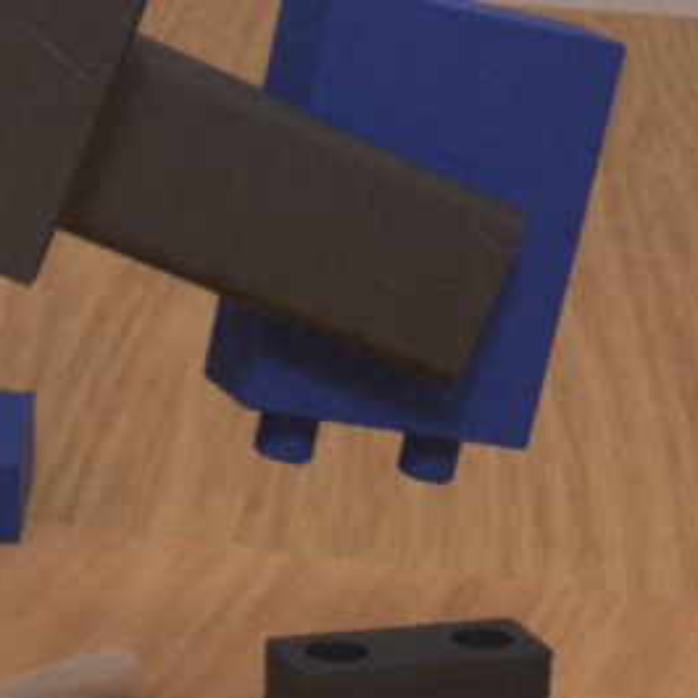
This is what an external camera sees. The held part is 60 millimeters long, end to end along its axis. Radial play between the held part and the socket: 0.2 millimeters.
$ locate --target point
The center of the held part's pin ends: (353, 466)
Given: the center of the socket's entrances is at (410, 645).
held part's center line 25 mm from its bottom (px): (396, 278)
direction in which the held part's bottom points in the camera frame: [-0.24, 0.91, 0.34]
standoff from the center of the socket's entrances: 19.6 mm
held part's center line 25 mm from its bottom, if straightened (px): (361, 275)
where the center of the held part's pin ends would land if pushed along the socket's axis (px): (347, 609)
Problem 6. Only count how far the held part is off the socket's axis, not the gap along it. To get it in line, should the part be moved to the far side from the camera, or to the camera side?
To the camera side, 13.3 mm.
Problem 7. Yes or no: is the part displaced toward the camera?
No
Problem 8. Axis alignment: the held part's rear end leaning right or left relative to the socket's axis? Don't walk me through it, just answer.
right
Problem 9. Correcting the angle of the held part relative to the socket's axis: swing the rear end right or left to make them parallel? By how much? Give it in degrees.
left, 10 deg
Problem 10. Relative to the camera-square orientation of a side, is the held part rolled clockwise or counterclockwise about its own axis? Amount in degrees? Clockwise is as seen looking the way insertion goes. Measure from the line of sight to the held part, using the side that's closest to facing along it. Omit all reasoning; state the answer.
counterclockwise, 25 deg
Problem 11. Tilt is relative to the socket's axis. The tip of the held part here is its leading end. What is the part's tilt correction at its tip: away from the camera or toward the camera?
The tip needs 4° away from the camera.
